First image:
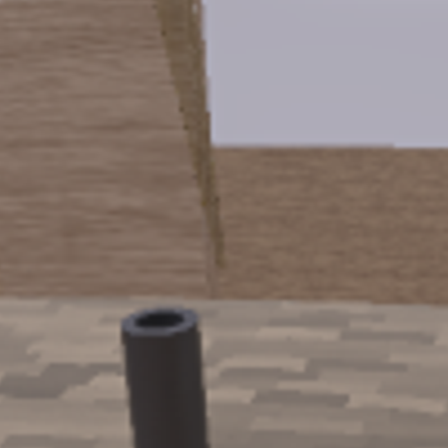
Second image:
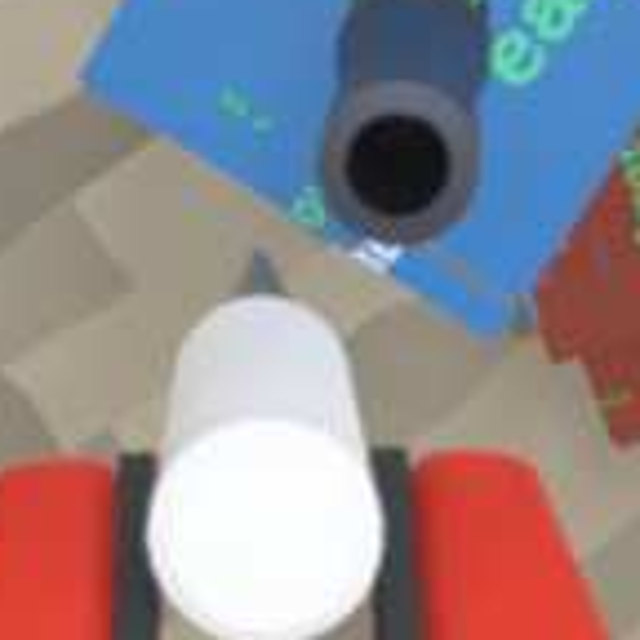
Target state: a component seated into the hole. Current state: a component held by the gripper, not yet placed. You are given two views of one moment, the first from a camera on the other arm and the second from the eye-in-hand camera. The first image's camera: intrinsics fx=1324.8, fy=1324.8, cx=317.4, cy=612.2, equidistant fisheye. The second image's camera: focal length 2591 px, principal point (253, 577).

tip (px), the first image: (222, 267)
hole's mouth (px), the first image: (159, 320)
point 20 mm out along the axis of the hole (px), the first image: (149, 204)
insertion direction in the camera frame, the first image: [0.04, 0.84, 0.54]
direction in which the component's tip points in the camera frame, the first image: [0.14, 0.83, 0.53]
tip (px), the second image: (259, 258)
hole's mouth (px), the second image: (397, 165)
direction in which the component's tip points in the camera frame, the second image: [0.00, -0.25, 0.97]
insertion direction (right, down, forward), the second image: [0.08, -0.32, 0.95]
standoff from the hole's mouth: 9.9 mm
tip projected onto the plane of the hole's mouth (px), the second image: (268, 234)
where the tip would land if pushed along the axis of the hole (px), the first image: (226, 325)
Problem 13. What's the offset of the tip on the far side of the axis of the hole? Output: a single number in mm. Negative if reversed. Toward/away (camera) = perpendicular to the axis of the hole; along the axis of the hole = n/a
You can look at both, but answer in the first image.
-4.9
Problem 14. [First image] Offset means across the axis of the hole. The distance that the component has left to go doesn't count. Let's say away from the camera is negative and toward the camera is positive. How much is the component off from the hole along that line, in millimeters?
+4.9 mm
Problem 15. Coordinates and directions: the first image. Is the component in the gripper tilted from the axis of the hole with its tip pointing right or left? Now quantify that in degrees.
right, 6.0°
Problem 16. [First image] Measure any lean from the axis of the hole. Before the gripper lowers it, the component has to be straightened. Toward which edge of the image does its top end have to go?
Right
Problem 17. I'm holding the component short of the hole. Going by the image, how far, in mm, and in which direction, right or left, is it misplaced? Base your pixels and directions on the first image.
10.8 mm, right
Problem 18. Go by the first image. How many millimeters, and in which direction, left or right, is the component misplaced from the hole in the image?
10.8 mm, right
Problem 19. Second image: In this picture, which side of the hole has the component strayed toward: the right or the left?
It has strayed toward the left.
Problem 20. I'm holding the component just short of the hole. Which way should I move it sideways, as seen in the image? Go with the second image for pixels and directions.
Right.
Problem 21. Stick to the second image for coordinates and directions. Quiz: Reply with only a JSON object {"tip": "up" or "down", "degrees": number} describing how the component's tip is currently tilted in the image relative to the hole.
{"tip": "down", "degrees": 4.3}
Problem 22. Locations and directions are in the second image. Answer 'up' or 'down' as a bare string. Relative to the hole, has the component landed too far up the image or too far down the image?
down
